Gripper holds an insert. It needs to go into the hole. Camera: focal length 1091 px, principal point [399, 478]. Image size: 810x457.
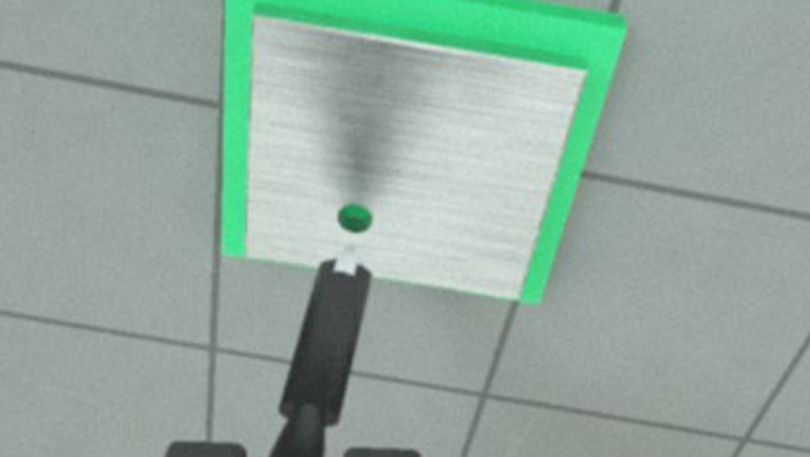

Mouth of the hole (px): [355, 218]
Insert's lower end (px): [350, 250]
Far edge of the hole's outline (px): [352, 233]
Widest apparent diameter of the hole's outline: 37 px
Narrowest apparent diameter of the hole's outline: 29 px
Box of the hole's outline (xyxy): [336, 203, 373, 233]
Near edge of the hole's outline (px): [357, 204]
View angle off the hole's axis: 38°
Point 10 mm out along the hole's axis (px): [348, 258]
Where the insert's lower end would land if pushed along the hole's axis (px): [354, 226]
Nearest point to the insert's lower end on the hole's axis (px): [351, 242]
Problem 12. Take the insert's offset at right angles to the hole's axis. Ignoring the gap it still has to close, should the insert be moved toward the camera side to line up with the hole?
Yes
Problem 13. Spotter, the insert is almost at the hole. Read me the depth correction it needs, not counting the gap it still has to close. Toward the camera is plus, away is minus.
+1.6 mm
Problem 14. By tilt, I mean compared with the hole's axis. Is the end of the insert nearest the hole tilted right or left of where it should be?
right
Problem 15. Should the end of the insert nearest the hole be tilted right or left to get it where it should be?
left
